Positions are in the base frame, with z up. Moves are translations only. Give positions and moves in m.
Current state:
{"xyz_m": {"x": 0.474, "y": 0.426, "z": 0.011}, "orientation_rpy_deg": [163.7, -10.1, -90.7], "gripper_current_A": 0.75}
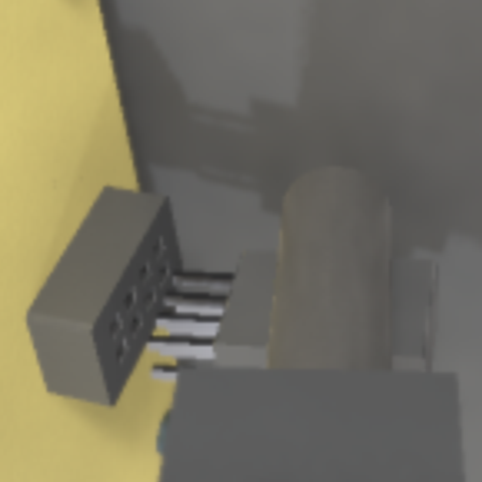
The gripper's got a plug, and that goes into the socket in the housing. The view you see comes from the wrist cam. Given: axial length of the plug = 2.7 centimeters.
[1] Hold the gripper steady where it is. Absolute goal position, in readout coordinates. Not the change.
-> {"x": 0.474, "y": 0.426, "z": 0.011}
